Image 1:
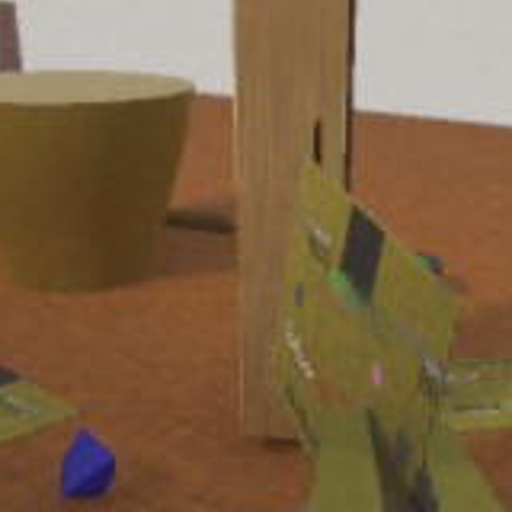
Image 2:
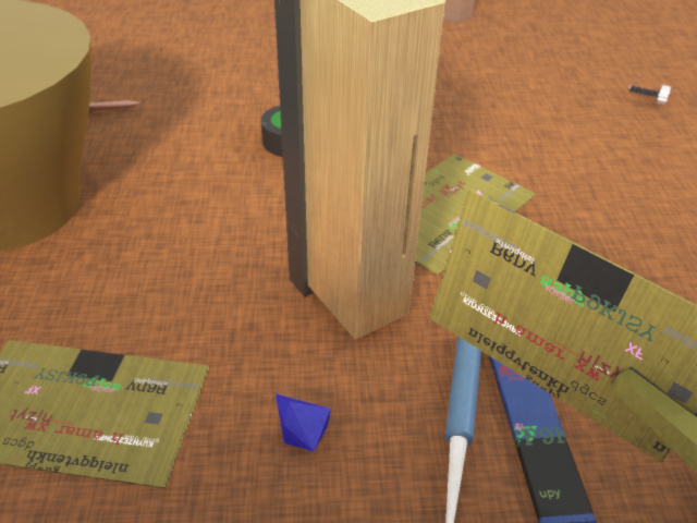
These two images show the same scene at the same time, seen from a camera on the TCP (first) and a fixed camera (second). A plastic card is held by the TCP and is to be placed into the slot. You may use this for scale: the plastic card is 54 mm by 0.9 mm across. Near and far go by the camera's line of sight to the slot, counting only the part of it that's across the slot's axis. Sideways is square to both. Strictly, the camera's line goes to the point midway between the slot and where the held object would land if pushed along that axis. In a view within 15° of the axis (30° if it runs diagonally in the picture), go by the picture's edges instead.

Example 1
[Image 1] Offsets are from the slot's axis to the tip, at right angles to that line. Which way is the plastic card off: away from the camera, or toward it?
away
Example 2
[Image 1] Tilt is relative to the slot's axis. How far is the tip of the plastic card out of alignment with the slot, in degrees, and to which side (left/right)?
17 degrees, left
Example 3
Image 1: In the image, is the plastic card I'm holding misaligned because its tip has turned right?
No
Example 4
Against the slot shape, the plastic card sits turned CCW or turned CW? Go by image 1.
CW
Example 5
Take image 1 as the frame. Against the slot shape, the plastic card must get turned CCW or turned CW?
CCW
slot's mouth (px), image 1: (316, 228)
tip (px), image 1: (287, 271)
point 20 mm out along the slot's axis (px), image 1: (313, 250)
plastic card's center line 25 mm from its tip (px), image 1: (315, 313)
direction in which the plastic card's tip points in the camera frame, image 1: [-0.27, -0.46, 0.85]
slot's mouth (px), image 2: (409, 200)
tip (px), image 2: (447, 258)
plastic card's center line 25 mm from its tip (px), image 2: (513, 295)
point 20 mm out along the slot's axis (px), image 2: (444, 231)
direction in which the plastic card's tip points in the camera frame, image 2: [-0.77, -0.48, 0.42]
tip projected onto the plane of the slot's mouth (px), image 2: (395, 211)
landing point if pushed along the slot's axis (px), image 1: (294, 237)
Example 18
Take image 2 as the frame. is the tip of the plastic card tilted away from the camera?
no
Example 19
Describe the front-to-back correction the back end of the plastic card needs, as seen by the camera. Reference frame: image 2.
Leaning toward the camera
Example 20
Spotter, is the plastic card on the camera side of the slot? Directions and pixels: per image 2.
Yes
